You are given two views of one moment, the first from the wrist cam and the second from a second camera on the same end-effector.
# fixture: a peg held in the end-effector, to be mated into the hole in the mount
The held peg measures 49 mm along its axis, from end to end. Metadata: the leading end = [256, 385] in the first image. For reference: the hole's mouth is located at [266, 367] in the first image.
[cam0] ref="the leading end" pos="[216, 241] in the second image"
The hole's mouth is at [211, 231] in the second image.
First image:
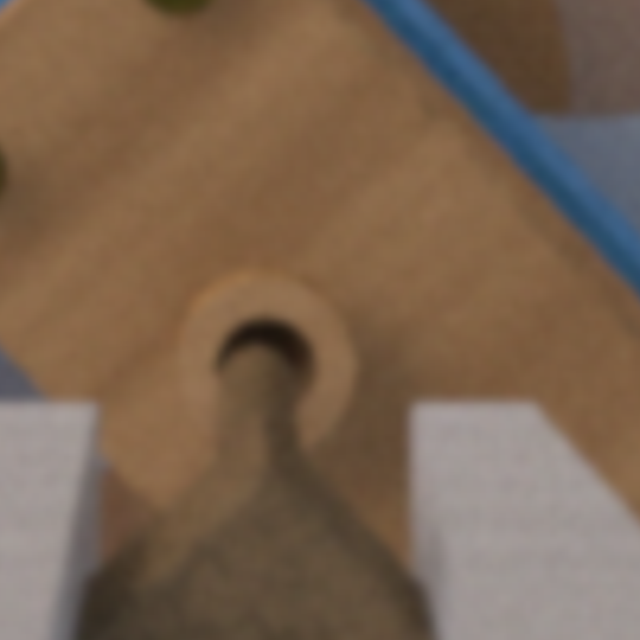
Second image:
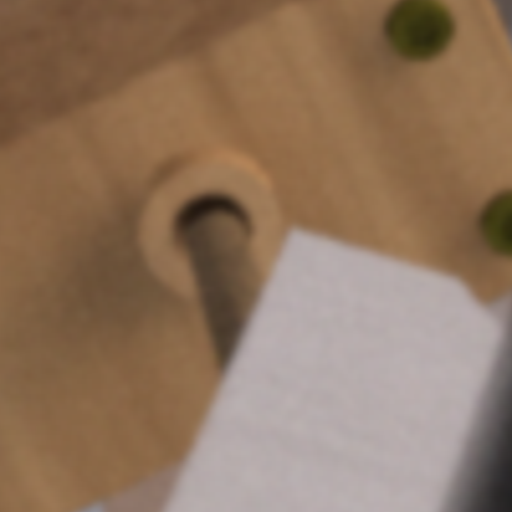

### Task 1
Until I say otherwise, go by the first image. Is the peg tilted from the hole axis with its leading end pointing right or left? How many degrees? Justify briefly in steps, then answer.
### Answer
Leading end at [256, 385]
30 mm back along its center line: [256, 530]
If it were straight, that would be at [256, 530]
The difference has a component of 0.0 px right
At about 22.26 px/mm, that's 0.0 / 22.26 = 0.0 mm
Its tail end leans asin(0.0 / 30) = 0° that way
=> 0°
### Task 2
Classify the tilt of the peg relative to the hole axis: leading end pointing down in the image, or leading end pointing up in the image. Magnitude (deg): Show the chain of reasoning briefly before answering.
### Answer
Leading end at [256, 385]
30 mm back along its center line: [256, 530]
If it were straight, that would be at [256, 530]
The difference has a component of 0.0 px up in the image
At about 22.32 px/mm, that's 0.0 / 22.32 = 0.0 mm
Its tail end leans asin(0.0 / 30) = 0° that way
=> 0°
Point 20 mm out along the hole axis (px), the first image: [267, 452]
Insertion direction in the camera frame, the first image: [0.00, 0.01, 1.00]
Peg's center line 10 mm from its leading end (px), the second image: [234, 299]
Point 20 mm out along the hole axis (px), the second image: [249, 351]
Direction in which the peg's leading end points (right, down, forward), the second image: [-0.16, -0.21, 0.97]
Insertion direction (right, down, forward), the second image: [-0.16, -0.21, 0.97]
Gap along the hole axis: 3.4 mm
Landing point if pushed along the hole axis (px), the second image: [210, 223]
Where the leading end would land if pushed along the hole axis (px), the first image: [256, 372]
